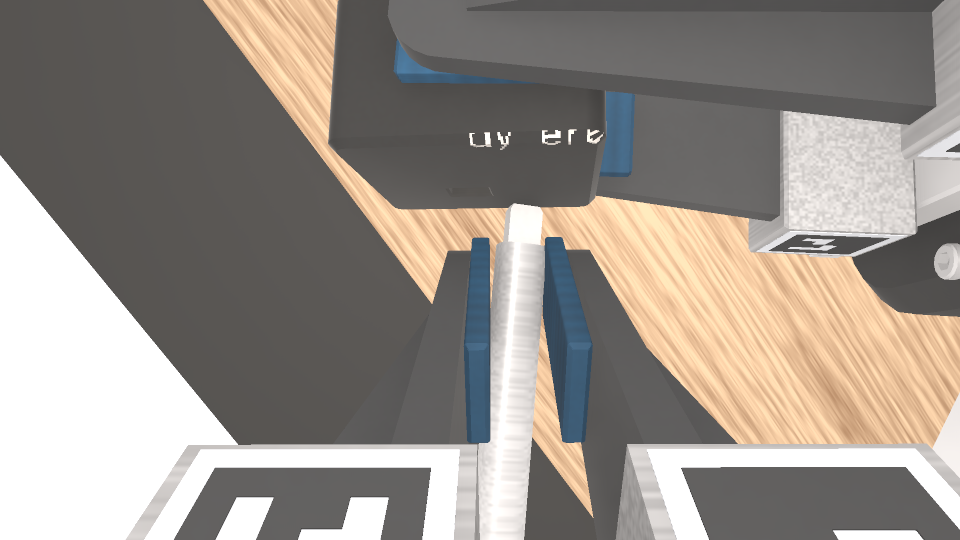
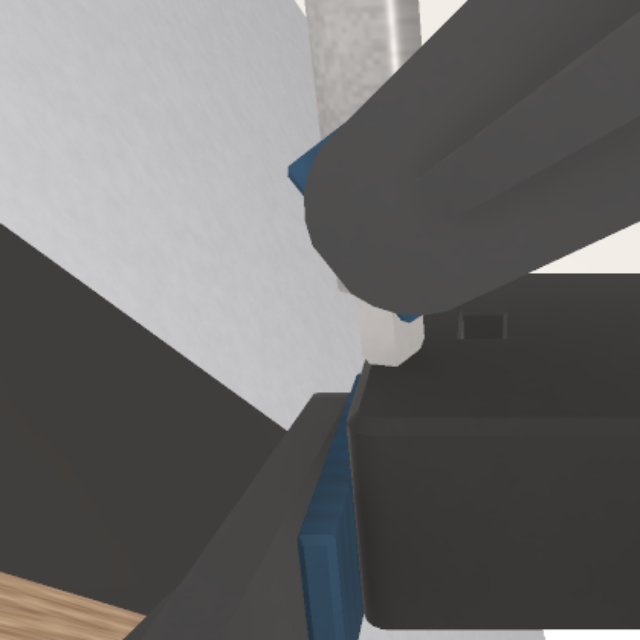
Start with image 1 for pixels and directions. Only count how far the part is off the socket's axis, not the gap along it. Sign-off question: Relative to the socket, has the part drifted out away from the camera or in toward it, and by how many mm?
Out away from the camera, 5.7 mm

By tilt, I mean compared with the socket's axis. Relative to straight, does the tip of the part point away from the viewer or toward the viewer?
toward

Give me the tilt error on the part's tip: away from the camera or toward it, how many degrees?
Toward the camera, 3°

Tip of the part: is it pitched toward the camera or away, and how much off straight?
Toward, 3°

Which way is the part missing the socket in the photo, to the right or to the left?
It's missing it to the right.

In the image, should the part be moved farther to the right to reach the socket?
No

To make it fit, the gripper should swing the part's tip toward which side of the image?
Left

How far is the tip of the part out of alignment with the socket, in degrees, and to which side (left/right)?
4 degrees, right
